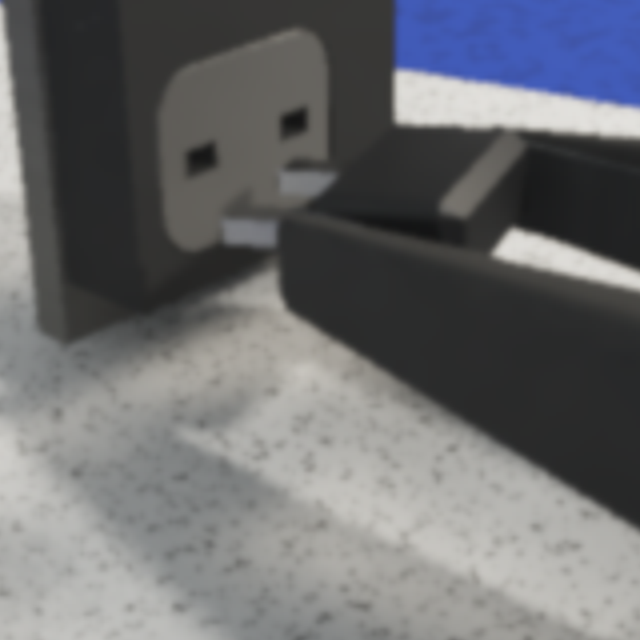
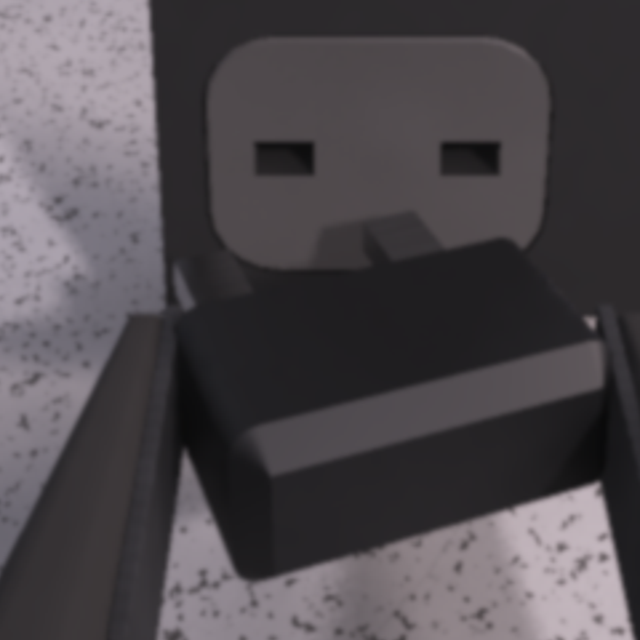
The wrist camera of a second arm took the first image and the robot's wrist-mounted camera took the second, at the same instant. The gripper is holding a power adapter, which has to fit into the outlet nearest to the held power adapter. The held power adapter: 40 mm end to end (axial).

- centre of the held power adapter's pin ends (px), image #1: [257, 198]
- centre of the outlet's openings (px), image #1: [248, 141]
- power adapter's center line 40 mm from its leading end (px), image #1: [497, 214]
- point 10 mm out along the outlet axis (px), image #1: [291, 154]
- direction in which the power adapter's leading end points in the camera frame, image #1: [-0.89, -0.11, 0.44]
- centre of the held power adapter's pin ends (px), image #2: [296, 247]
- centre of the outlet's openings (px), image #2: [377, 159]
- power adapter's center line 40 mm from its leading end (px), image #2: [442, 479]
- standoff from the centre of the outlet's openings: 11.1 mm
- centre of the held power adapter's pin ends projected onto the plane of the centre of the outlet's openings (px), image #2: [299, 191]
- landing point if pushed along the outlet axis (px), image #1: [210, 182]

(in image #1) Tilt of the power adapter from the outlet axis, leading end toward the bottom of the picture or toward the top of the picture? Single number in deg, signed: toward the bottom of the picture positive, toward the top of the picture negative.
13

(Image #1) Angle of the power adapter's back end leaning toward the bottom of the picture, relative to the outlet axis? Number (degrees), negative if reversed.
-13

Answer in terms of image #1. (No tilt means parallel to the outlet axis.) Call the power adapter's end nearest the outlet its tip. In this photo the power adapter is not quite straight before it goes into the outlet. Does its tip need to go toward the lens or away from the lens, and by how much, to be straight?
Away from the lens, 16°

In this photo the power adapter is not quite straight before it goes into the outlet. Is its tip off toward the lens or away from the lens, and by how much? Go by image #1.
Toward the lens, 16°

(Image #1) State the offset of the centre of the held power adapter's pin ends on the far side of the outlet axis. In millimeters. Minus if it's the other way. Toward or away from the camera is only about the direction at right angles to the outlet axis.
-5.9

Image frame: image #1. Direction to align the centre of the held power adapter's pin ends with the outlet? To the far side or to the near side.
far side

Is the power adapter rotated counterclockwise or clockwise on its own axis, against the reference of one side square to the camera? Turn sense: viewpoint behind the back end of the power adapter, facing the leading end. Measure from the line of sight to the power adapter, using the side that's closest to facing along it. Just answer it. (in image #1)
counterclockwise

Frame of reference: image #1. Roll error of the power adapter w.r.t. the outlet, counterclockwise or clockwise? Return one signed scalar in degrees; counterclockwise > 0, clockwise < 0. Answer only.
0

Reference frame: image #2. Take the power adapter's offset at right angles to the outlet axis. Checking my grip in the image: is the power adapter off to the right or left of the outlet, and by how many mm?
Left, 9.3 mm

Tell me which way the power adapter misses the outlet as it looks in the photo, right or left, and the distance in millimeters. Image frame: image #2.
Left, 9.3 millimeters
